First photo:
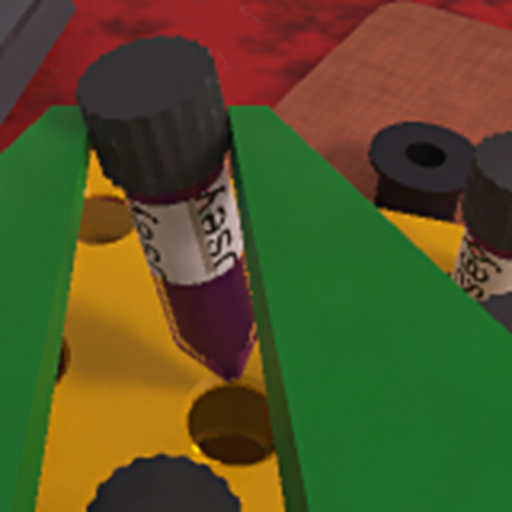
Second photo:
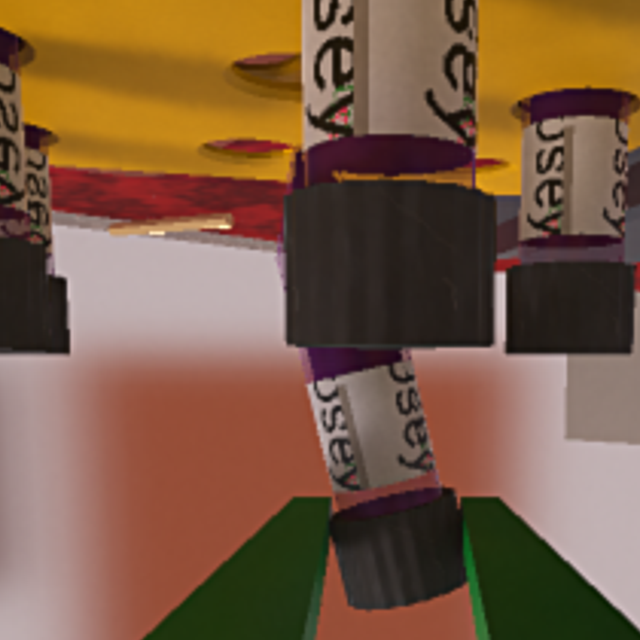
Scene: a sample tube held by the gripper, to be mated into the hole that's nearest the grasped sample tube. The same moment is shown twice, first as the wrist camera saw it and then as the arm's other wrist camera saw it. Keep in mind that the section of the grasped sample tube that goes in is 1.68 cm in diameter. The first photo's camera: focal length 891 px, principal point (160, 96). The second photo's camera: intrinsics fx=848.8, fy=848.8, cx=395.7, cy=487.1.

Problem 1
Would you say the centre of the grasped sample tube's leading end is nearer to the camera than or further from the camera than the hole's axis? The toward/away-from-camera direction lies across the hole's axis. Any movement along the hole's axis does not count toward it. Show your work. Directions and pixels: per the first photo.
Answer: The first photo: tip at (231, 373), hole at (235, 418)
The second photo: tip at (305, 146), hole at (296, 79)
Let g be the gap along the axis, d the offset away from the first photo's camera, and s the offset to the right in the first photo
s ≈ -1.3 mm
In the first photo it looks 8.0 mm out along the axis: 0.58 g + 0.82 d + 0.01 s = 8.0
In the second photo it looks 9.2 mm out along the axis: 0.95 g + 0.3 d - 0.01 s = 9.2
Solving: g = 8.5 mm, d = 3.8 mm
Final answer: Further
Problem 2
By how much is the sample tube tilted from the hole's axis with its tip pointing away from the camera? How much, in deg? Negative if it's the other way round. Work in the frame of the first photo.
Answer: 2
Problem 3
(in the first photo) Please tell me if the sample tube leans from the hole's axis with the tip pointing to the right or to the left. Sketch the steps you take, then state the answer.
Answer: Tip at (231, 373)
50 mm back along its center line: (174, 177)
If it were straight, that would be at (247, 170)
The difference has a component of 72.0 px to the left
At about 6.32 px/mm, that's 72.0 / 6.32 = 11.4 mm
Its back end leans asin(11.4 / 50) = 13° that way, so its tip points to the right
Final answer: Right
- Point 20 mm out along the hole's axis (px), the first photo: (240, 350)
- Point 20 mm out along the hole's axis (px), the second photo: (298, 222)
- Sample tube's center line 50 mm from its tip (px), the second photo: (382, 467)
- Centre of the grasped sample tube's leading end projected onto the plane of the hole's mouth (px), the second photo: (304, 88)
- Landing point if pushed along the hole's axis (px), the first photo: (229, 400)
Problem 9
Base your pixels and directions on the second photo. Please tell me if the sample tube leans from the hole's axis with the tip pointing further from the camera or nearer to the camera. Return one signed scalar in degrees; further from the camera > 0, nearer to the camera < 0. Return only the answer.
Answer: 2
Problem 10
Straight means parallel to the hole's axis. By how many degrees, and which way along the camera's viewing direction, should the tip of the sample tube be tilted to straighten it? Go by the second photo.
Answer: 2° toward the camera
